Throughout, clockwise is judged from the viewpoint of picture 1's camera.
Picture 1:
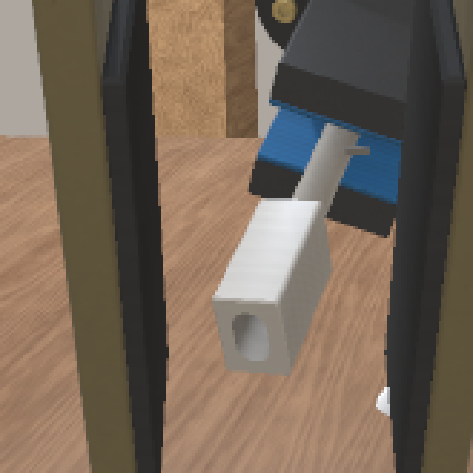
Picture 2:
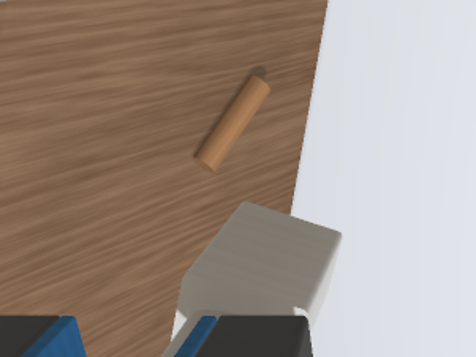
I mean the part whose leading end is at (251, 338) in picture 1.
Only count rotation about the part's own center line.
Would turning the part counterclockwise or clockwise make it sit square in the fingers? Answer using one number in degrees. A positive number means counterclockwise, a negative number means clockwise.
-19.7
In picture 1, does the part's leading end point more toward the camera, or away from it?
toward
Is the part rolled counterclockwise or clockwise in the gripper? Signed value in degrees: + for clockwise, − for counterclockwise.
-19.7
